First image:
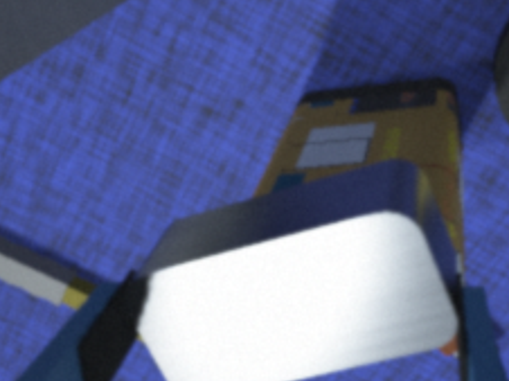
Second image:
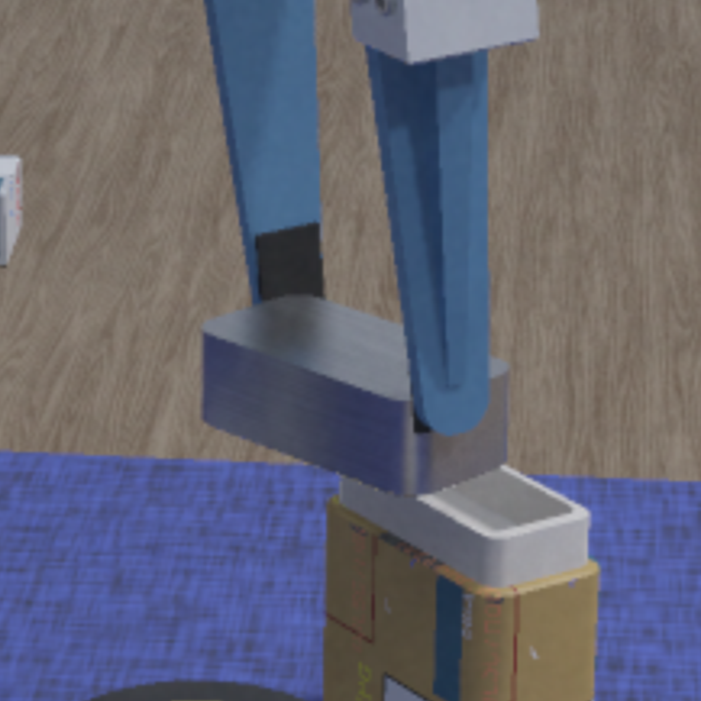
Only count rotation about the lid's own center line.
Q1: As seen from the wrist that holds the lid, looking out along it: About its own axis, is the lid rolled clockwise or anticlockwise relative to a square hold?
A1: Anticlockwise
